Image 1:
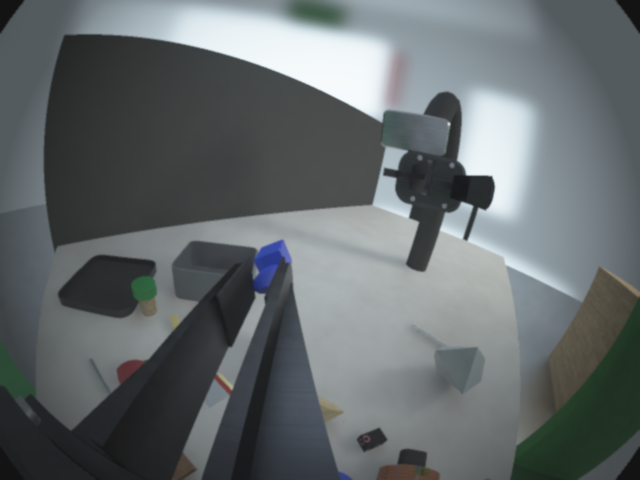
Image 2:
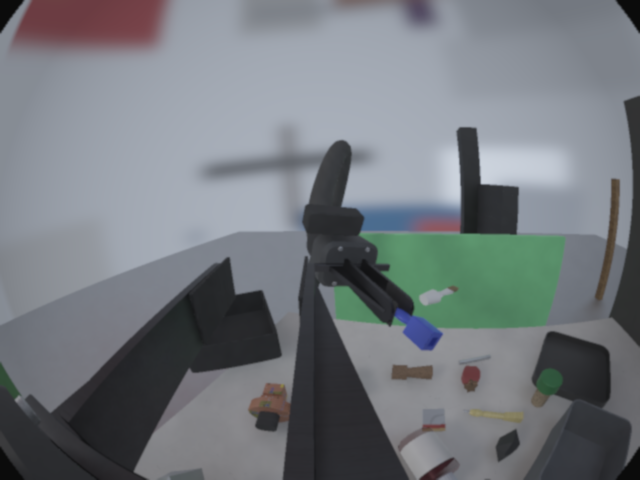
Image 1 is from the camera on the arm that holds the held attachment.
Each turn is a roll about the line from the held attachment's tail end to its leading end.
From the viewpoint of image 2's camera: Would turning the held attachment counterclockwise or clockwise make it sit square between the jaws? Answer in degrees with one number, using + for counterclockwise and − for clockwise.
19

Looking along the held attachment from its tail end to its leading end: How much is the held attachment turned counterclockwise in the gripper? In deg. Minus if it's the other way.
19
